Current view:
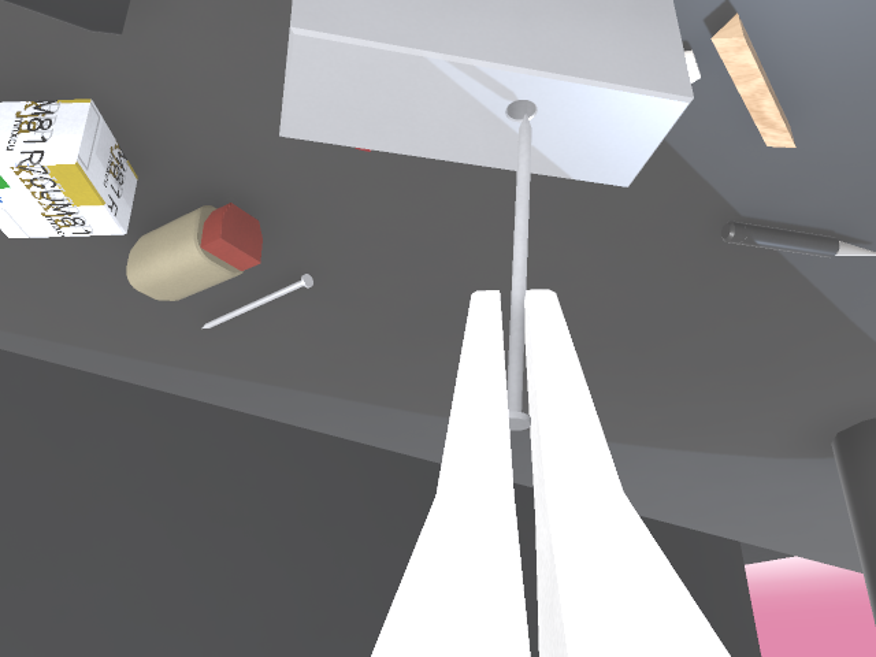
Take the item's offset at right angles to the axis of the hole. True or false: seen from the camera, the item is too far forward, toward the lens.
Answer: True
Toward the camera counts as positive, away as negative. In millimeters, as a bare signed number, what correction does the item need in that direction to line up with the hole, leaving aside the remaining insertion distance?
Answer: -0.9
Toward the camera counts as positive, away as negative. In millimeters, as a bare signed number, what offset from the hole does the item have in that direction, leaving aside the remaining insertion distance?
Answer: 0.9
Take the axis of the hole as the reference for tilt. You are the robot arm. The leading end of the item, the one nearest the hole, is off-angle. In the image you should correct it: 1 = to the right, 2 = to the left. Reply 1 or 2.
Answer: 2
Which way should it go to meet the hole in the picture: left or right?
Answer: Left
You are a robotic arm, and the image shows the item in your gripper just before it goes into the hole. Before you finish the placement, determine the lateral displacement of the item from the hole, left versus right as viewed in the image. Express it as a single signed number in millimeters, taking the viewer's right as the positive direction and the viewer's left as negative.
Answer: +0.8 mm
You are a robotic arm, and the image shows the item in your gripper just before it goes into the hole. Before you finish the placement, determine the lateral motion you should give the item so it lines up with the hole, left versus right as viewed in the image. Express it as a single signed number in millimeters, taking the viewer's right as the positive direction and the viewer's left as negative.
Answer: -0.8 mm
